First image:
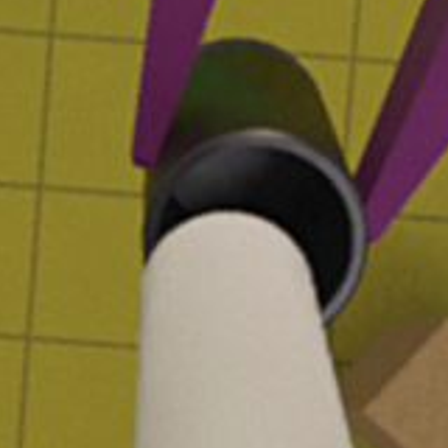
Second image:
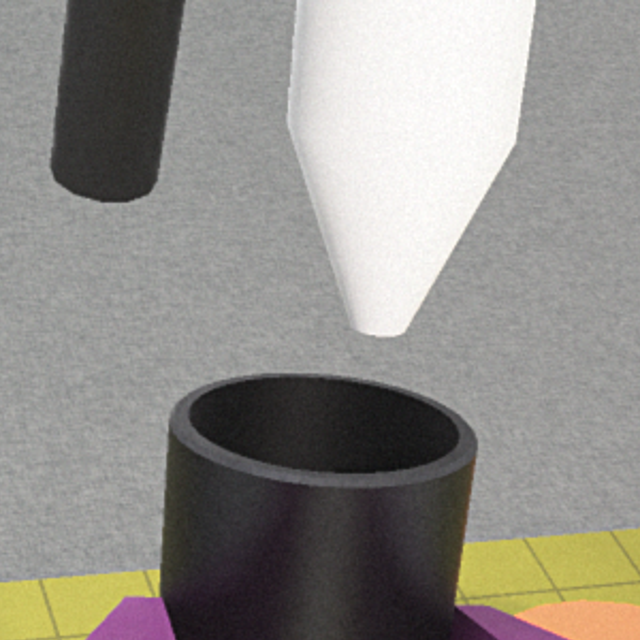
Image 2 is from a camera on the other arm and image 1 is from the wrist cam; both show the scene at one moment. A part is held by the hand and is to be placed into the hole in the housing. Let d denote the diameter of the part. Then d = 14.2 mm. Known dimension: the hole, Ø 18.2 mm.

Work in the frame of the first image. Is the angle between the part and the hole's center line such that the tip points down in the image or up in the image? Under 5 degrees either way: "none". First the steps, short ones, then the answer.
Tip at (222, 258)
30 mm back along its center line: (232, 359)
If it were straight, that would be at (232, 359)
The difference has a component of 0.0 px down in the image
At about 12.69 px/mm, that's 0.0 / 12.69 = 0.0 mm
Its back end leans asin(0.0 / 30) = 0° that way
So: none

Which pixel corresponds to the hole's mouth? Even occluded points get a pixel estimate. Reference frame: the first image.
(255, 244)

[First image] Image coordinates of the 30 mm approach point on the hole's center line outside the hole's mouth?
(270, 339)

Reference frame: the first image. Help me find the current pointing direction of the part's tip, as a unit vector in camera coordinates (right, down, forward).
[0.02, -0.37, 0.93]

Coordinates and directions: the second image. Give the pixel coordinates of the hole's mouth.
(323, 421)

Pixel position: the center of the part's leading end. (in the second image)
(378, 327)

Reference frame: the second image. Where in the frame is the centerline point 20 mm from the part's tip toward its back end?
(414, 8)

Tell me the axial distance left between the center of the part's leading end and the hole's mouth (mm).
6.4 mm

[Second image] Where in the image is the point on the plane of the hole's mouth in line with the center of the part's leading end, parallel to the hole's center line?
(367, 419)

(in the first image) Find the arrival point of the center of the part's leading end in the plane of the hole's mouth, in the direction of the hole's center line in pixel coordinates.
(220, 240)
